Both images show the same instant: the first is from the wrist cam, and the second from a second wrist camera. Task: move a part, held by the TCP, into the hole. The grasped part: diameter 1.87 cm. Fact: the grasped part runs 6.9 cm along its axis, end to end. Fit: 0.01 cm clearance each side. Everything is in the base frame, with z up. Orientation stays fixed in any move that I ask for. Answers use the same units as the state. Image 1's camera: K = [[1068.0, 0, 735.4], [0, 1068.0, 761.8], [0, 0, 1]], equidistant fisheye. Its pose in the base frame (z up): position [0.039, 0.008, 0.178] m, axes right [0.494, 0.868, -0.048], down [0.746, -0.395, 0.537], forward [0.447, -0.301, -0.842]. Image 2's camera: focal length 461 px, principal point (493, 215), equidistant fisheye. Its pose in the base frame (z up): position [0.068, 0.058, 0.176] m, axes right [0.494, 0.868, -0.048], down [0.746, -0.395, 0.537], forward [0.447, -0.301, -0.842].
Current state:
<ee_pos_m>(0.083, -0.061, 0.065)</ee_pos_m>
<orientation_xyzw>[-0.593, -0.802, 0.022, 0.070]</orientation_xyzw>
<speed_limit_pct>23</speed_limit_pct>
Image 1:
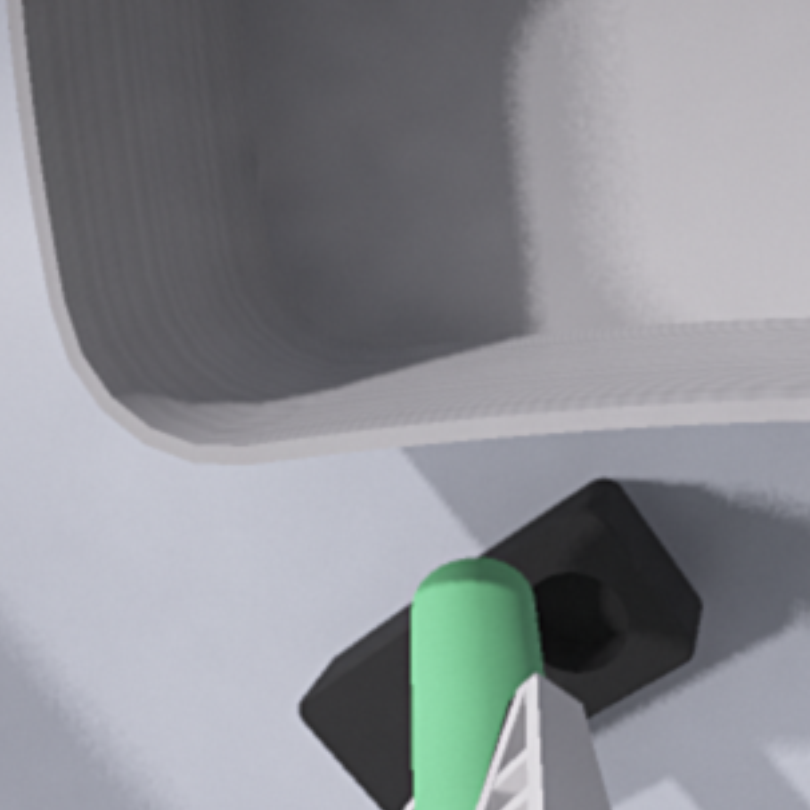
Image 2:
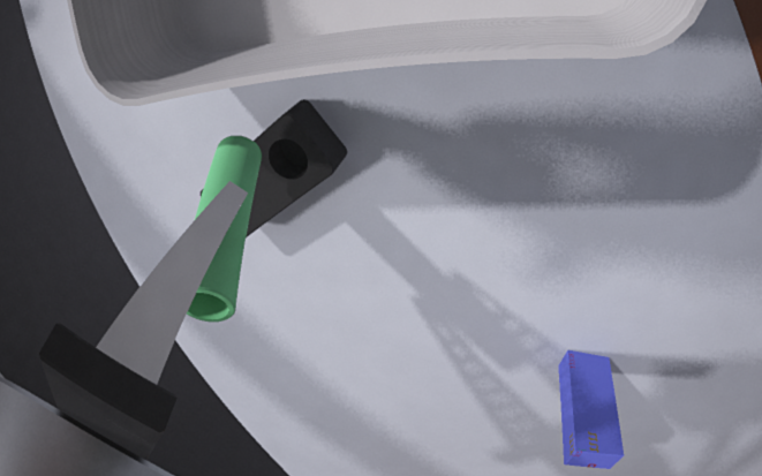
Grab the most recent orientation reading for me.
[-0.593, -0.802, 0.022, 0.070]

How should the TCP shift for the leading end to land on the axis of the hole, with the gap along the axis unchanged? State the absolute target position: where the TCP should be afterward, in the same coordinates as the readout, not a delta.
(0.098, -0.056, 0.065)
